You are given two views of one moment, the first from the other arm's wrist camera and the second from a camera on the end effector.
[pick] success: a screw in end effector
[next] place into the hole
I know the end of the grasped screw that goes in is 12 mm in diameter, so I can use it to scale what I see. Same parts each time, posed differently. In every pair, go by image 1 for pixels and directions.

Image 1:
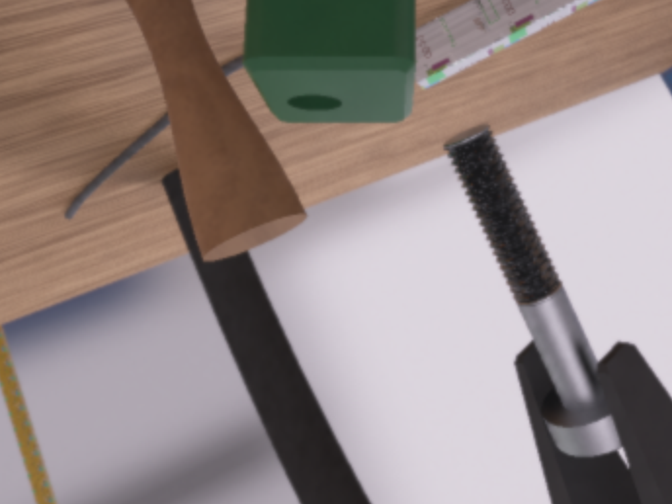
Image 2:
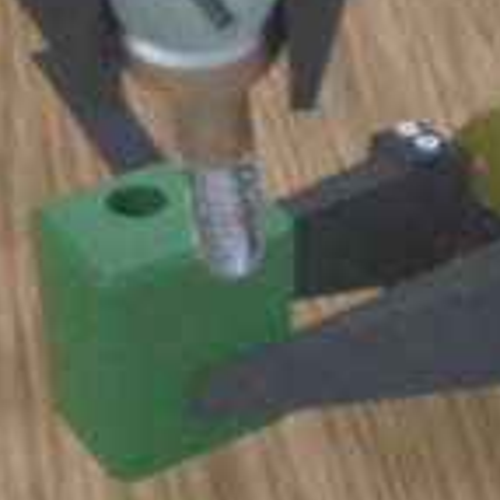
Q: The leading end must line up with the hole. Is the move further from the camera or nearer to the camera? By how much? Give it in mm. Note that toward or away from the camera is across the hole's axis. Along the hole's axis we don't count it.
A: further, 0.5 mm
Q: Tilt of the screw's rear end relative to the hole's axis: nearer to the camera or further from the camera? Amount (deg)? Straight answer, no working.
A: further, 21°
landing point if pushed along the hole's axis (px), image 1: (464, 102)
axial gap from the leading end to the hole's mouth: 7.4 mm

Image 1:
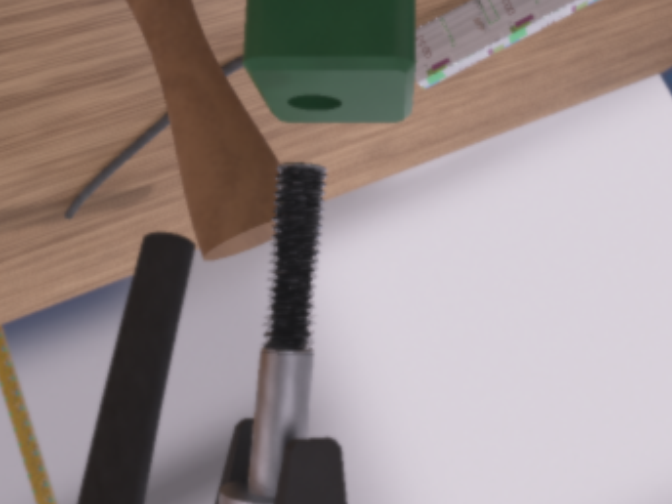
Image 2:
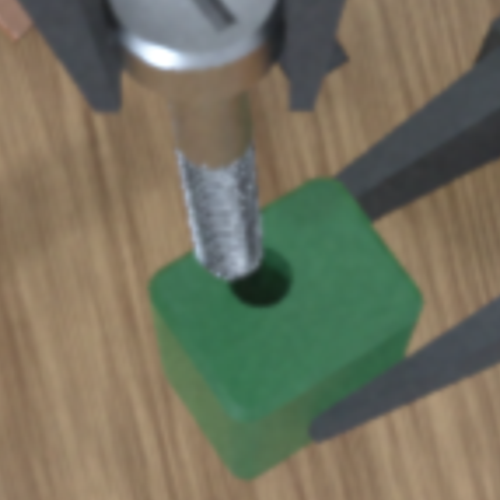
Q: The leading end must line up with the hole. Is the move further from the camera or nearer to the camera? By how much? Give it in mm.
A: nearer, 5.0 mm
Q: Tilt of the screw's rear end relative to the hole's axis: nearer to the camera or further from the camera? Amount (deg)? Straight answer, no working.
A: further, 2°
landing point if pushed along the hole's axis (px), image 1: (304, 108)
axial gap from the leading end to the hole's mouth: 13.8 mm

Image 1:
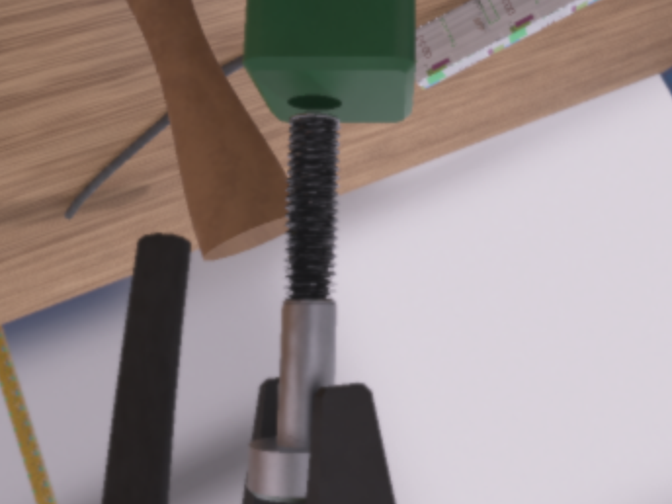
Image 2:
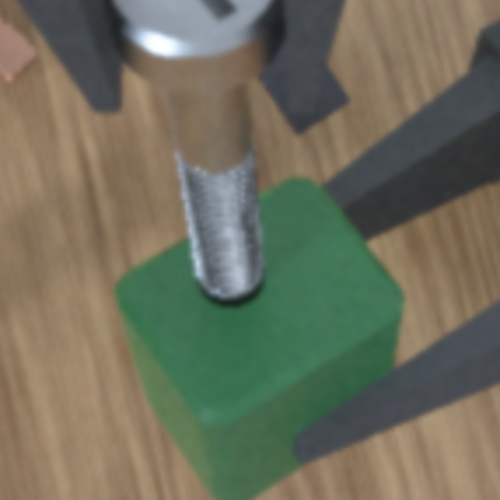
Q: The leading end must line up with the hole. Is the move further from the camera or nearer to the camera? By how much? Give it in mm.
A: nearer, 0.1 mm
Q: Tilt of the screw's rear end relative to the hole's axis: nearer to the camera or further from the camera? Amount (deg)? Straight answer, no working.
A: 0°
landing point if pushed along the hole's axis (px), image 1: (315, 103)
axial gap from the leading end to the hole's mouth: 3.7 mm

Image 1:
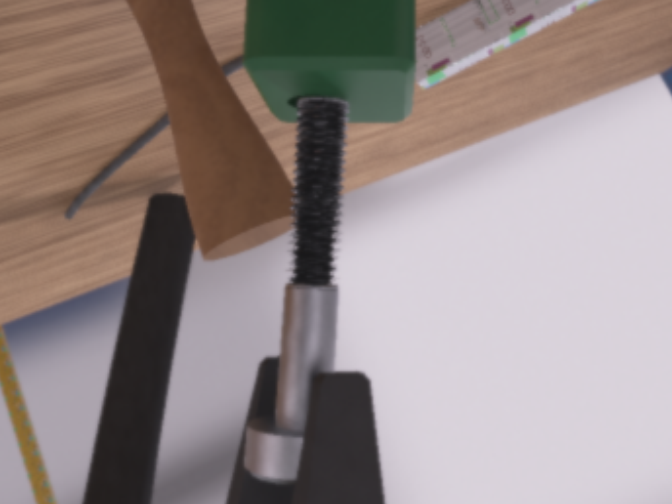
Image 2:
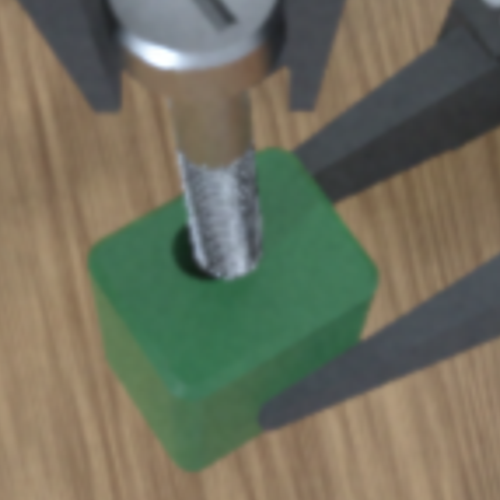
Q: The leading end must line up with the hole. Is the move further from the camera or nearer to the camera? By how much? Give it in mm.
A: further, 3.5 mm
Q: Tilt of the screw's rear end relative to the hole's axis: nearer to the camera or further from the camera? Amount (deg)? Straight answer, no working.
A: further, 4°
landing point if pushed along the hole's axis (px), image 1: (323, 98)
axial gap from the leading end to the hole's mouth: 0.6 mm

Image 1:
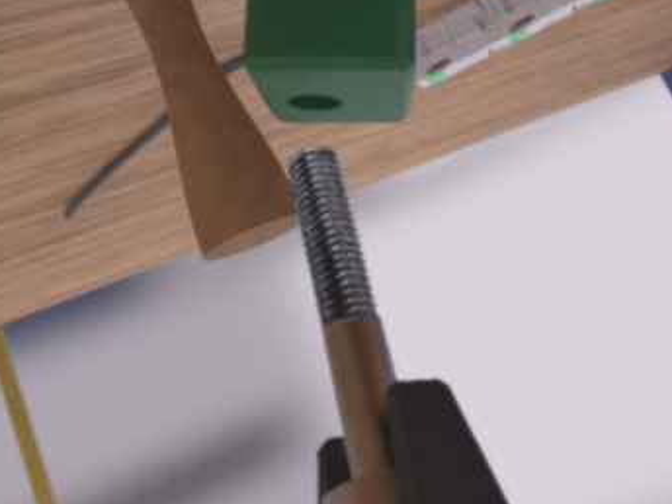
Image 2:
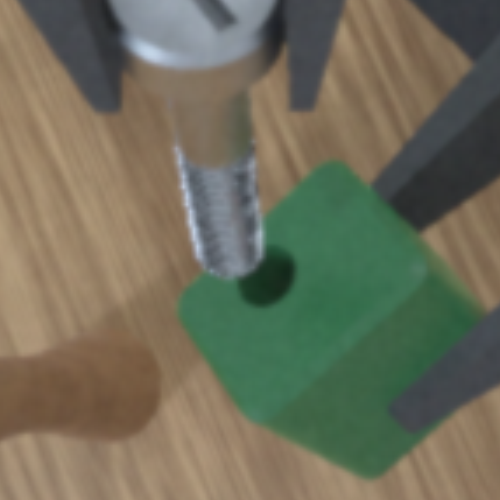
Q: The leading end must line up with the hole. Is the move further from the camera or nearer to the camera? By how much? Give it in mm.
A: 0.0 mm
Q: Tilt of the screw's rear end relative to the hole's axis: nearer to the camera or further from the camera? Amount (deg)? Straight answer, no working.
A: nearer, 25°
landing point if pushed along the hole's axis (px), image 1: (314, 103)
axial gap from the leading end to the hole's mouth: 13.5 mm

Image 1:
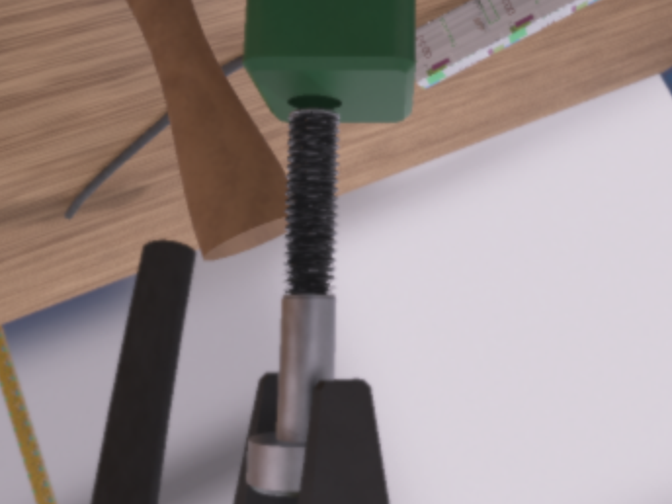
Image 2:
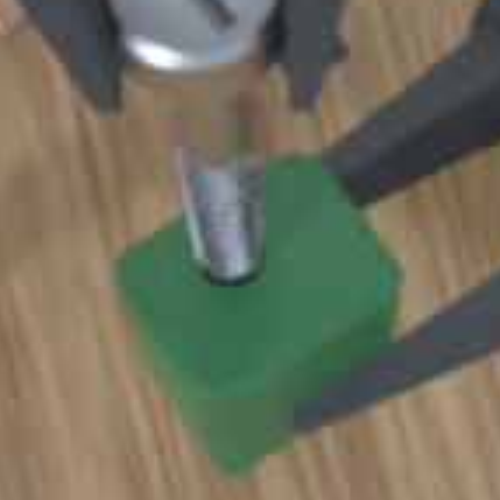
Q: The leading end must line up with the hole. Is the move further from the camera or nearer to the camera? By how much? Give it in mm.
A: 0.0 mm
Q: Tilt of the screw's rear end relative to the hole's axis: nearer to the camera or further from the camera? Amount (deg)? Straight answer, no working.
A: 0°
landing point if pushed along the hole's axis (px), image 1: (314, 103)
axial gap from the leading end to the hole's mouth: 2.7 mm
